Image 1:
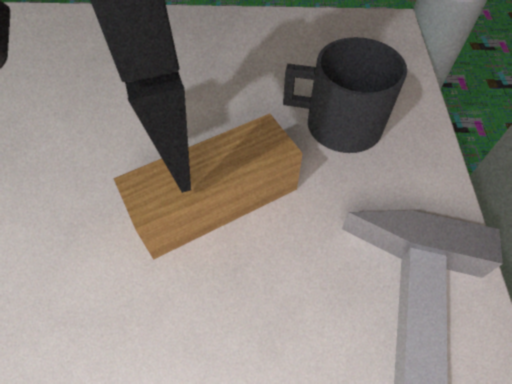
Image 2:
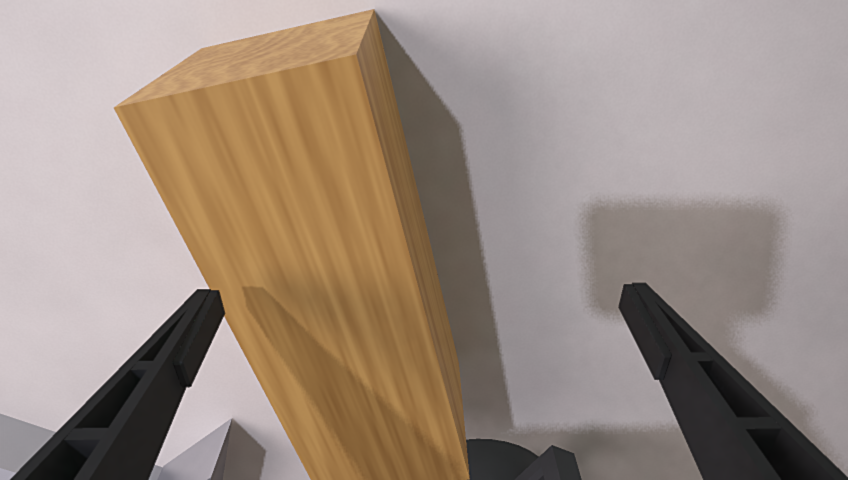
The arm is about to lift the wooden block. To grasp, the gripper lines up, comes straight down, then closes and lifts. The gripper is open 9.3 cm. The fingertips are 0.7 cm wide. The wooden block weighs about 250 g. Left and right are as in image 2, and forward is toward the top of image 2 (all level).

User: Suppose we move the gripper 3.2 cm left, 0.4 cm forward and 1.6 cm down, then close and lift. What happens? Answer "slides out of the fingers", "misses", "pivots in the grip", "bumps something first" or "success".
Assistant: success
